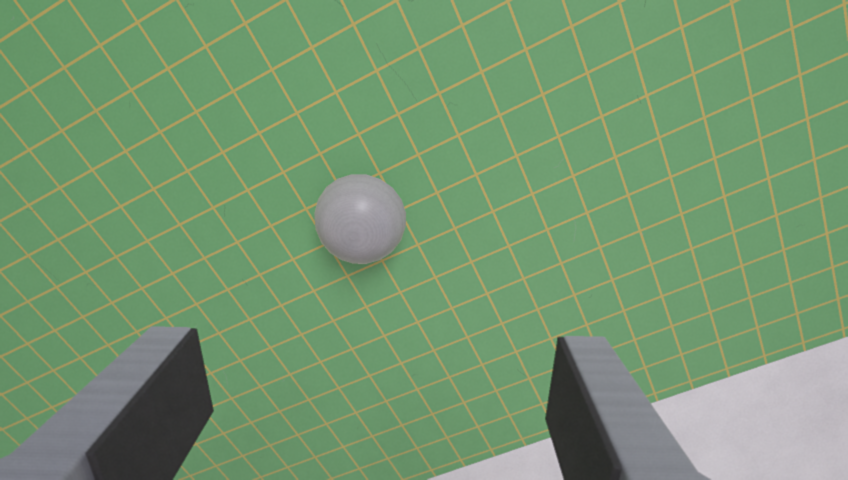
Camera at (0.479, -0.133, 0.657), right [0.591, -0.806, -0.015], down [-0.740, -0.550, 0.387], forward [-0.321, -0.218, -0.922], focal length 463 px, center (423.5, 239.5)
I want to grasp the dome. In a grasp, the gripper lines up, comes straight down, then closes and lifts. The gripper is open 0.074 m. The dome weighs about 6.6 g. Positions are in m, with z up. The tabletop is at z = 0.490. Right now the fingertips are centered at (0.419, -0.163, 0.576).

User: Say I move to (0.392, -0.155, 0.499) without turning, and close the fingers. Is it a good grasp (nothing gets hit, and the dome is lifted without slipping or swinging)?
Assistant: No.

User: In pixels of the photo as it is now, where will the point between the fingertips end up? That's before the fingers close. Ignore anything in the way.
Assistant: (342, 277)

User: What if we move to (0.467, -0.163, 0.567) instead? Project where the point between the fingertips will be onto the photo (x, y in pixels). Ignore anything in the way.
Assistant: (516, 189)

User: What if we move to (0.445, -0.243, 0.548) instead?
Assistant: (663, 388)
